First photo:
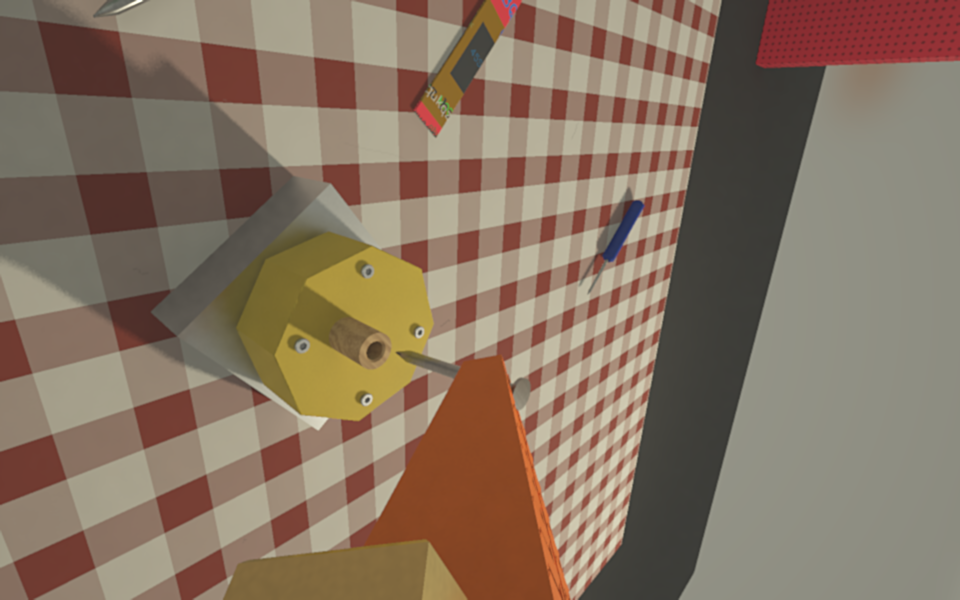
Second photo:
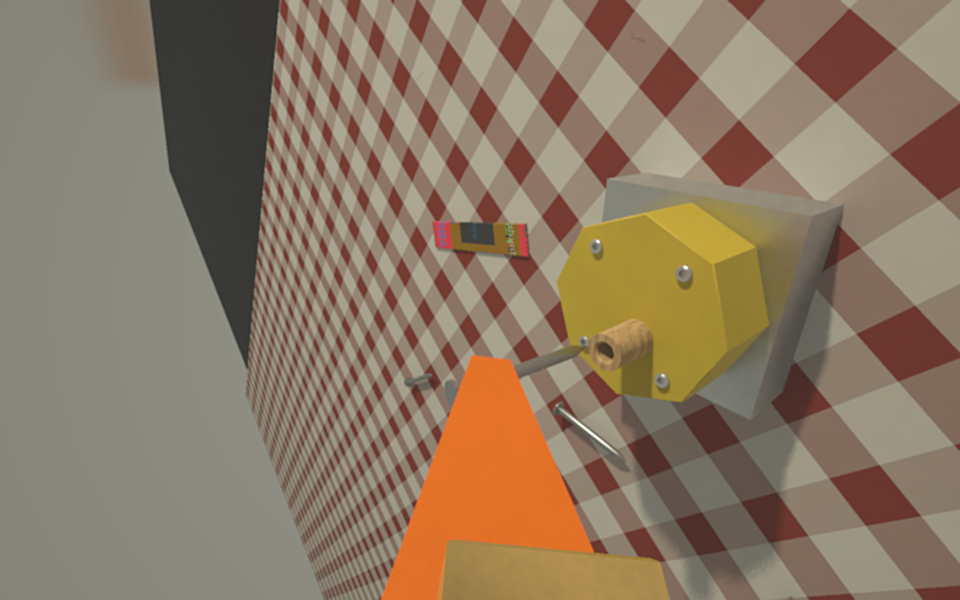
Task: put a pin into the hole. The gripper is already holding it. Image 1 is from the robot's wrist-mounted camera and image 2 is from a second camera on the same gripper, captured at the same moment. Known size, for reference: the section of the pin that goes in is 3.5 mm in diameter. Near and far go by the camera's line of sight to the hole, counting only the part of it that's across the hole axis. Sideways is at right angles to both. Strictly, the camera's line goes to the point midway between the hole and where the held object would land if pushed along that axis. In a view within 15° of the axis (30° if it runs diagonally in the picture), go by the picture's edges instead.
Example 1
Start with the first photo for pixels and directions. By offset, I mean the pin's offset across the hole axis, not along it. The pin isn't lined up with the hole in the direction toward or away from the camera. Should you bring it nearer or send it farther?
Nearer

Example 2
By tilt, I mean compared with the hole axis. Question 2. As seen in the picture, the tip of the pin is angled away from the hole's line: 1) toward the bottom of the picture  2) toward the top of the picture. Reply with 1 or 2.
1

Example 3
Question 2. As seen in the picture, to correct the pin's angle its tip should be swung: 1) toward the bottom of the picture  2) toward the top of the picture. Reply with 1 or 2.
2

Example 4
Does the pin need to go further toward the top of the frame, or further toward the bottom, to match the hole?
Further toward the bottom
